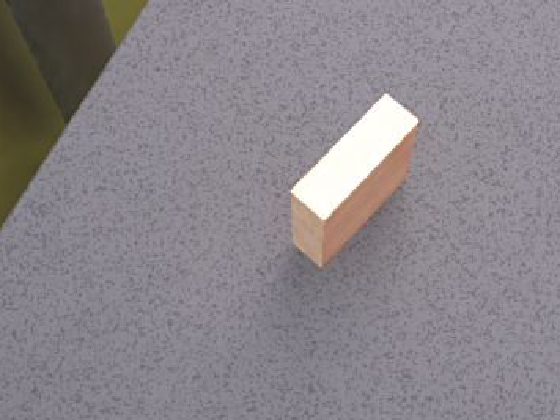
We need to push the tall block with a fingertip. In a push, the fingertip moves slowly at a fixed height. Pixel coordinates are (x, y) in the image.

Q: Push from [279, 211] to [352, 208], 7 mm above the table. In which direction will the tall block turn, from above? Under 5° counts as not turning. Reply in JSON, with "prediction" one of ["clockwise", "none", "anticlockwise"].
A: {"prediction": "anticlockwise"}
